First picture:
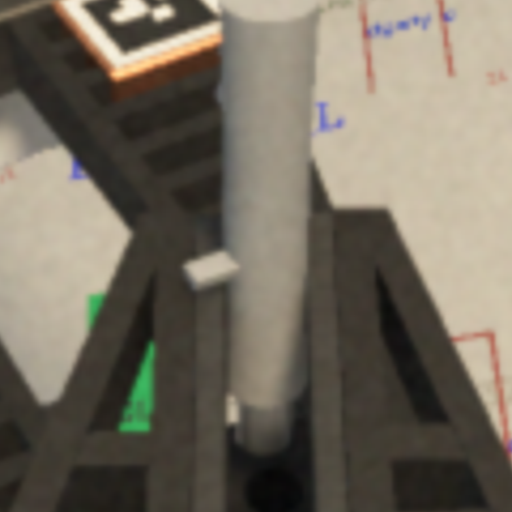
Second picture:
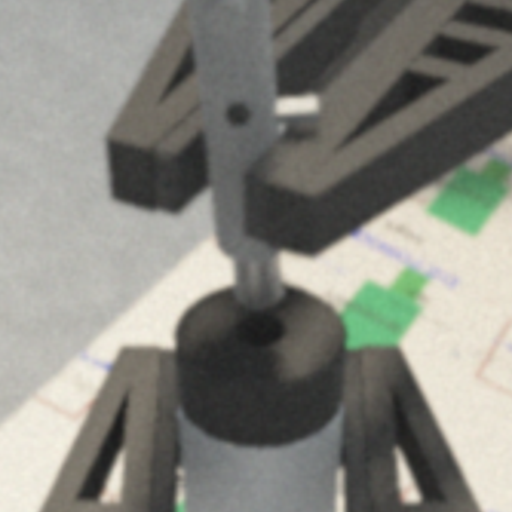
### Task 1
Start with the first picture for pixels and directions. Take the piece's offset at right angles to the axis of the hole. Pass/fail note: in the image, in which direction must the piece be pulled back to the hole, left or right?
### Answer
Right
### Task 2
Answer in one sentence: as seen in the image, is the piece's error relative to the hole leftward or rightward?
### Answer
Its error is leftward.
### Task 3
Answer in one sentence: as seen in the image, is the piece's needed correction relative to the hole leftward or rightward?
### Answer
Its needed correction is rightward.
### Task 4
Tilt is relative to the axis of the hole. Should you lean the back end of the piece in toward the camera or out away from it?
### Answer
toward
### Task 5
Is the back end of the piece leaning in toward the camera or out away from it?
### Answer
away
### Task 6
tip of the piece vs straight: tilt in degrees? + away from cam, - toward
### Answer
-7°
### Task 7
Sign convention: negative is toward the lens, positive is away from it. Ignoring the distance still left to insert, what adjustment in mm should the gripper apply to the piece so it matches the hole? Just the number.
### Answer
-1.4
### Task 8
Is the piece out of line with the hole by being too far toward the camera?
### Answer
No
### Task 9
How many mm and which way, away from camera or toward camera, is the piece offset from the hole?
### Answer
1.4 mm away from the camera.
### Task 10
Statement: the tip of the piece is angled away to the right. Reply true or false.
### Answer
false
